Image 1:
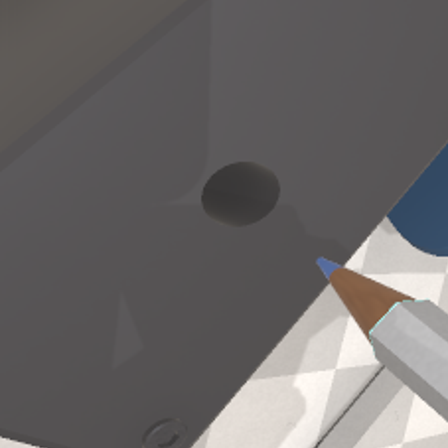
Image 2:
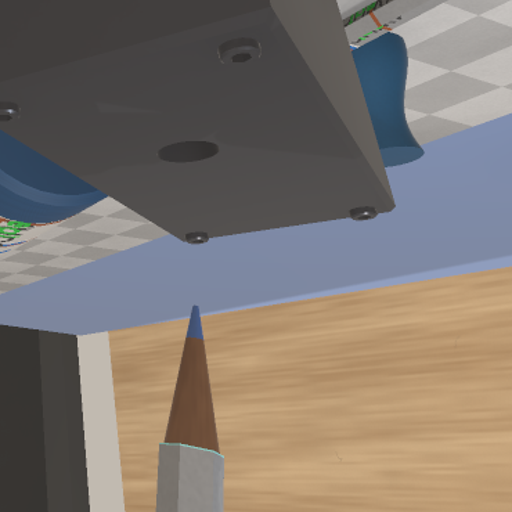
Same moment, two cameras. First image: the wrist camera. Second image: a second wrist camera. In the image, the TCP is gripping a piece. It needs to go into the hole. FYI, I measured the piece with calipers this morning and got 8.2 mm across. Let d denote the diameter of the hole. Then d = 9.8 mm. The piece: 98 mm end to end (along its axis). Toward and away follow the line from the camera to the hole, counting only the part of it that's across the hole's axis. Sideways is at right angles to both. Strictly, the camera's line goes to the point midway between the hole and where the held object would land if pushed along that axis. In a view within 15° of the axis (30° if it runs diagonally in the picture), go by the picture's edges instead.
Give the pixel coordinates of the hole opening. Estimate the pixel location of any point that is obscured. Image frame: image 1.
(242, 194)
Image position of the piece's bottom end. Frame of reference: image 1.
(319, 260)
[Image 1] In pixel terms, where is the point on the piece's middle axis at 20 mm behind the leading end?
(410, 335)
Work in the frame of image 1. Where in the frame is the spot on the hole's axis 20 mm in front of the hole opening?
(314, 226)
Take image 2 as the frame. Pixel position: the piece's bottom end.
(195, 306)
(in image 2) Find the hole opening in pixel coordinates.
(187, 152)
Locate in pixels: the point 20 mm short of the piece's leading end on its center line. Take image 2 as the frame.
(191, 464)
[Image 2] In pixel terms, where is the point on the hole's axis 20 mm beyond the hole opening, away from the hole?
(208, 280)
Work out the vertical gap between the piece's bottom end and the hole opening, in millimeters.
23.9 mm
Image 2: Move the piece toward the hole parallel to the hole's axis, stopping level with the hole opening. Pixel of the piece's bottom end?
(172, 147)
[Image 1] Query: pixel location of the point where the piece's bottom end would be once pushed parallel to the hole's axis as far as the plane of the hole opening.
(232, 218)
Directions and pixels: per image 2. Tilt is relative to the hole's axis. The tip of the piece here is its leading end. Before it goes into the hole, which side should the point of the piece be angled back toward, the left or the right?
It should be angled back toward the left.
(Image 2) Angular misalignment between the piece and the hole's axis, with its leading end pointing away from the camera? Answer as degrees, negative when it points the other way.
5
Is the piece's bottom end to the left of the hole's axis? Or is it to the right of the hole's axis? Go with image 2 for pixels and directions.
left
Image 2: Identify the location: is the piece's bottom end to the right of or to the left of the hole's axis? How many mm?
left, 2.3 mm
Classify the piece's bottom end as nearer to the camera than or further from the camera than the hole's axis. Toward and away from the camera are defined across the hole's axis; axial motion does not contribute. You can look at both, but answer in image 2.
nearer
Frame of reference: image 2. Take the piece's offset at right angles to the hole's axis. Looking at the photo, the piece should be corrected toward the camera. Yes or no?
No
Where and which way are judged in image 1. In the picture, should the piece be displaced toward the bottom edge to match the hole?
No
